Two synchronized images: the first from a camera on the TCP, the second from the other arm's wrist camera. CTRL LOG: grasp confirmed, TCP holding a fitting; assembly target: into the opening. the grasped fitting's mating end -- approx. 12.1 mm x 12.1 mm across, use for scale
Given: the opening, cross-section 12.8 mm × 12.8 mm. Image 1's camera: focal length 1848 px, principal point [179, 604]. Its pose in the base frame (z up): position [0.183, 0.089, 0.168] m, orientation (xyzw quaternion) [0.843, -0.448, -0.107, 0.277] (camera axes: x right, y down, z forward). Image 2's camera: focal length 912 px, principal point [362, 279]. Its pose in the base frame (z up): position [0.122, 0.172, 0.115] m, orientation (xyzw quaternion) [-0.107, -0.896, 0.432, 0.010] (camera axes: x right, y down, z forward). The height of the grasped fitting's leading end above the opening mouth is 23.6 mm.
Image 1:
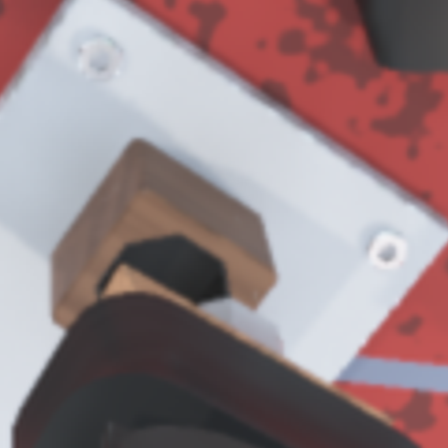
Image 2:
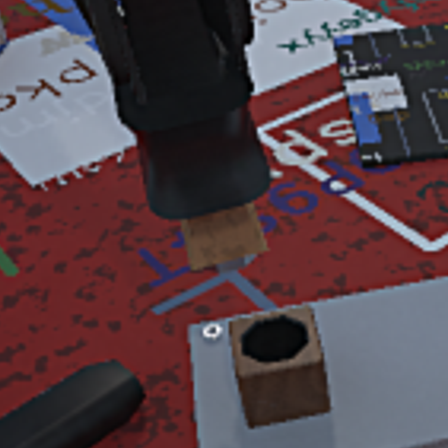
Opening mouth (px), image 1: [164, 298]
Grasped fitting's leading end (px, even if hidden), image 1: [218, 362]
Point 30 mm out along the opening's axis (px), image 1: [185, 439]
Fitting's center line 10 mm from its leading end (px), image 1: [221, 404]
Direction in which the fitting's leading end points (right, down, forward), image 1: [0.00, -0.48, 0.88]
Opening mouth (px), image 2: [274, 338]
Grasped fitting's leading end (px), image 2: [227, 250]
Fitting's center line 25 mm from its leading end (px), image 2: [198, 142]
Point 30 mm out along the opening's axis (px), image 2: [252, 218]
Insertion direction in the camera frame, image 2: [0.07, 0.78, 0.63]
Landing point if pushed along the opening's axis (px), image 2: [246, 342]
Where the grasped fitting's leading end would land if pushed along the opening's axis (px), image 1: [199, 258]

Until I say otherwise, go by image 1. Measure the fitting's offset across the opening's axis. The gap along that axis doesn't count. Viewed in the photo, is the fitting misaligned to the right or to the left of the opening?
Right

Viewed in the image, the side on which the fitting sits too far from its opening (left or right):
Right

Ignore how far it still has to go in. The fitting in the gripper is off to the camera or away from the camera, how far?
To the camera, 3.8 mm.

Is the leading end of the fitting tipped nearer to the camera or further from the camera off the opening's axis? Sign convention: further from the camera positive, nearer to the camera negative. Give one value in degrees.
+6.1

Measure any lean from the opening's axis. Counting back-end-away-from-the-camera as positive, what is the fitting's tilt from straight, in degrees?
-6.1 degrees

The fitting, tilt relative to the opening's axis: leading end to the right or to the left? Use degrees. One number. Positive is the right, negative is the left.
+3.0

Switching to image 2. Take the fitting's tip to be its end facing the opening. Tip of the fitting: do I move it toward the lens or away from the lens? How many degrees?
Toward the lens, 6.4°

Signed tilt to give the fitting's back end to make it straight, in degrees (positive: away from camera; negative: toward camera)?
+6.4°
